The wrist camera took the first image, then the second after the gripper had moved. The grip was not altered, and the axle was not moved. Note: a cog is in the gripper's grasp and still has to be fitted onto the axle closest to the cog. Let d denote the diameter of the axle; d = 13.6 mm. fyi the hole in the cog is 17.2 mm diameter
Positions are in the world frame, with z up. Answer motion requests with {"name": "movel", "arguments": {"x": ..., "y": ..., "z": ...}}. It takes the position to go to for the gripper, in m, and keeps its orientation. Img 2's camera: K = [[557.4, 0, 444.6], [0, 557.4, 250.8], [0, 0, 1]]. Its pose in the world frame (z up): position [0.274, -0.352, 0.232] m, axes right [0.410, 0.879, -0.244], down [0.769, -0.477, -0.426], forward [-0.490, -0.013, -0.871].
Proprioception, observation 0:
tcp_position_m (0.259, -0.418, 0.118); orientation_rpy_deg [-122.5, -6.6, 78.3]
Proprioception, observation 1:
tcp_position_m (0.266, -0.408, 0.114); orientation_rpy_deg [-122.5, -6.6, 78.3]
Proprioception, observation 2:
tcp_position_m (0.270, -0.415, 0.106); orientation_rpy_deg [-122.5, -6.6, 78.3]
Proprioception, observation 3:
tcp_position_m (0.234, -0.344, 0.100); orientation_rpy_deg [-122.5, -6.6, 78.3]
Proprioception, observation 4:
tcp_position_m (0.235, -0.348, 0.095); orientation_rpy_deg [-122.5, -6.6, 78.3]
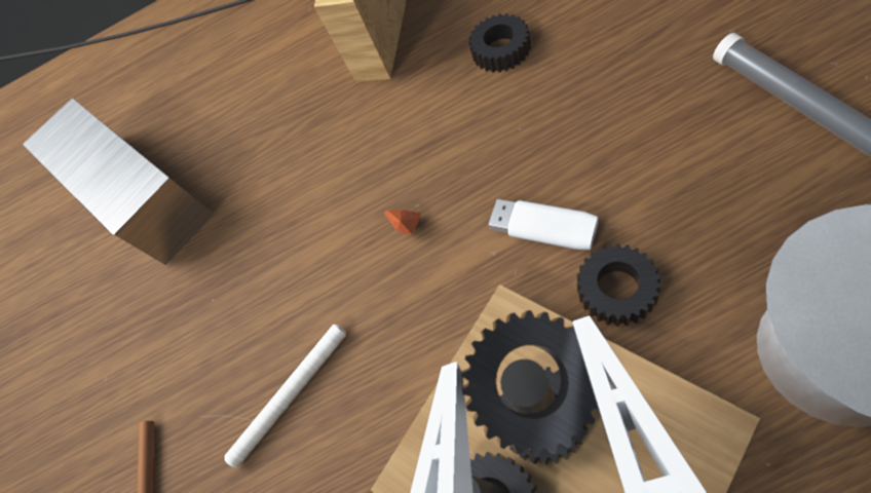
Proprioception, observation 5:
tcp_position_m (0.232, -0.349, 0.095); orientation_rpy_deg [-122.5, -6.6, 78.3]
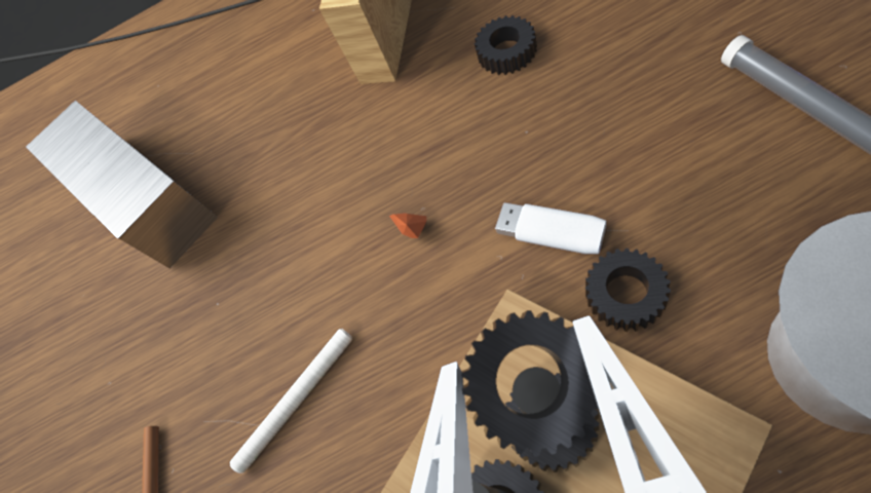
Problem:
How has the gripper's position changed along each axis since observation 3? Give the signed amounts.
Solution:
(-0.002, -0.005, -0.005)
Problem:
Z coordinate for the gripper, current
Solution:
0.095 m
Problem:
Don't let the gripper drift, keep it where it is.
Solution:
{"name": "movel", "arguments": {"x": 0.232, "y": -0.349, "z": 0.095}}
